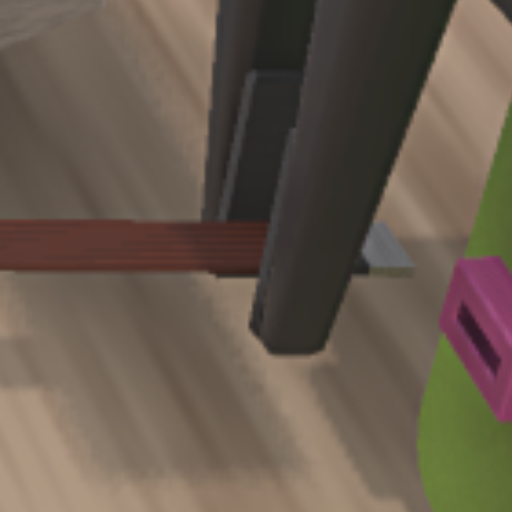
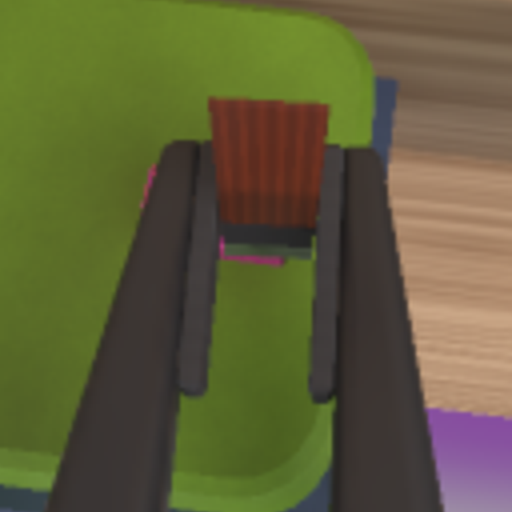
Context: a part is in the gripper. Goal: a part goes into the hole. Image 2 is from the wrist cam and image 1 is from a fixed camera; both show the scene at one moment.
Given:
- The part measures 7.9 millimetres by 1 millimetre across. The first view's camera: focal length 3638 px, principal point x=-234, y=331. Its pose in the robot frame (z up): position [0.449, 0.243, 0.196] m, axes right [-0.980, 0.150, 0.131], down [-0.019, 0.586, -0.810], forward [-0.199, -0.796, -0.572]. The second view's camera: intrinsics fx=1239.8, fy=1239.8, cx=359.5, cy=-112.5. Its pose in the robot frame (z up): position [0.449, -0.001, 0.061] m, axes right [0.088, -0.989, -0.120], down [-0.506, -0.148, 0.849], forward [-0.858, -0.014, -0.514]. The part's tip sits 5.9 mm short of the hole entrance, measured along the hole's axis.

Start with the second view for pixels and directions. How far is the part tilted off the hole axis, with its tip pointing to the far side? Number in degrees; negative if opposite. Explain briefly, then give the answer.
Tip at x=268, y=252
30 mm back along its center line: x=269, y=141
If it were straight, that would be at x=248, y=138
The difference has a component of 8.1 px to the near side
At about 13.66 px/mm, that's 8.1 / 13.66 = 0.6 mm
Its tail end leans asin(0.6 / 30) = 1° that way, so its tip points to the far side
Answer: 1

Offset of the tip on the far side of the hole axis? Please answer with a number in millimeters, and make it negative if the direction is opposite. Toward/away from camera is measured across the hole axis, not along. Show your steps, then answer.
The second view: tip at x=268, y=252, hole at x=215, y=208
The first view: tip at x=398, y=249, hole at x=476, y=339
Let g be the gap along the axis, d the offset away from the second view's camera, and s the offset to the right in the second view
s ≈ 3.9 mm
In the second view it looks -5.2 mm out along the axis: 0.3 g + 0.95 d - 0.05 s = -5.2
In the first view it looks 6.2 mm out along the axis: 0.9 g + 0.1 d + 0.42 s = 6.2
Solving: g = 5.9 mm, d = -7.1 mm
Answer: -7.1

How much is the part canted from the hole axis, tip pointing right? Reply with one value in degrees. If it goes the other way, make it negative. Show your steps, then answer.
Tip at x=268, y=252
30 mm back along its center line: x=269, y=141
If it were straight, that would be at x=248, y=138
The difference has a component of 19.3 px right
At about 14.41 px/mm, that's 19.3 / 14.41 = 1.3 mm
Its tail end leans asin(1.3 / 30) = 2° that way, so its tip points left
Answer: -2

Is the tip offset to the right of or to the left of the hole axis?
Right

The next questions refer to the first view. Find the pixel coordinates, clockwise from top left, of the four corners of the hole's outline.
x=459, y=298, x=498, y=360, x=492, y=380, x=453, y=318

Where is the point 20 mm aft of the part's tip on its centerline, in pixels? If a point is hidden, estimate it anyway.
x=175, y=246

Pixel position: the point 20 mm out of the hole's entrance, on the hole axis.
x=256, y=345

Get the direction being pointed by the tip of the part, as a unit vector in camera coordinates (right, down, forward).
[0.98, 0.01, 0.22]

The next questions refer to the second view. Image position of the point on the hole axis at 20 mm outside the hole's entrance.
x=195, y=137

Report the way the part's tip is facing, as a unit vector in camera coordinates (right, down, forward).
[-0.06, 0.51, 0.86]

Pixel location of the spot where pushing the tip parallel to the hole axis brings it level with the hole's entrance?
x=271, y=268

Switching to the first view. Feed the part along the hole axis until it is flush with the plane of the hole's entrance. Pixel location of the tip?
x=462, y=247
